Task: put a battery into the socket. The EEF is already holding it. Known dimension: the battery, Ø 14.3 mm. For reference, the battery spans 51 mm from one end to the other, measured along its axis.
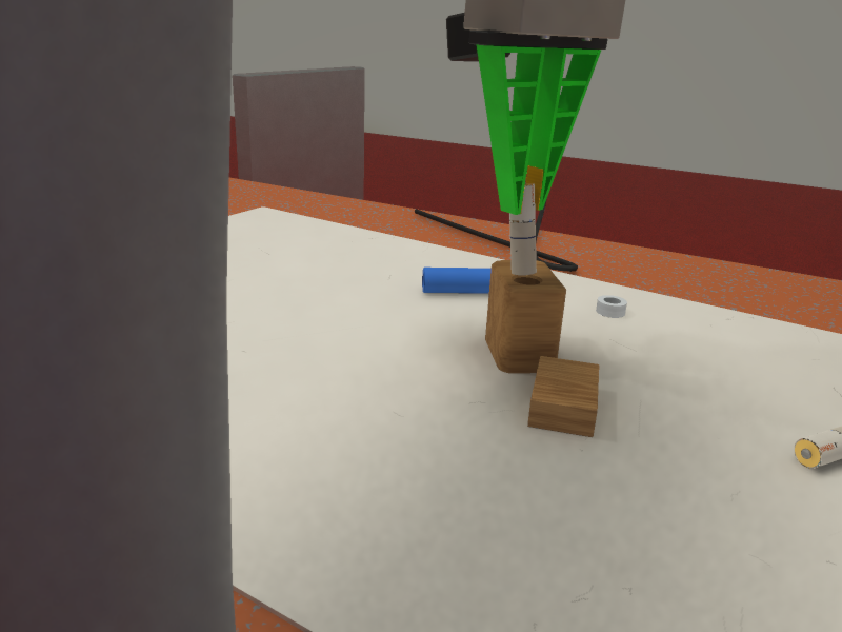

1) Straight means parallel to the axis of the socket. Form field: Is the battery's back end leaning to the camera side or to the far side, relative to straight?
The back end leans 5.9° to the far side.
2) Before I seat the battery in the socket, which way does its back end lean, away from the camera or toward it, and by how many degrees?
Away from the camera, by 5.9 degrees.
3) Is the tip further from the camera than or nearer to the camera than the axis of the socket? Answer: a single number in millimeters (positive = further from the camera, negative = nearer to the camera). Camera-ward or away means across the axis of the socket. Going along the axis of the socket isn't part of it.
-2.7
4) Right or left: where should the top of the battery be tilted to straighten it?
right
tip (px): (523, 272)
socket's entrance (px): (526, 279)
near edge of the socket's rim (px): (526, 283)
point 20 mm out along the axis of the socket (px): (530, 246)
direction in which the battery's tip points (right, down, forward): [0.07, 0.96, 0.28]
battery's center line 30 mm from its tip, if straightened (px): (529, 221)
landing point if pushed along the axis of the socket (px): (523, 280)
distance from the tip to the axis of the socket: 3.4 mm
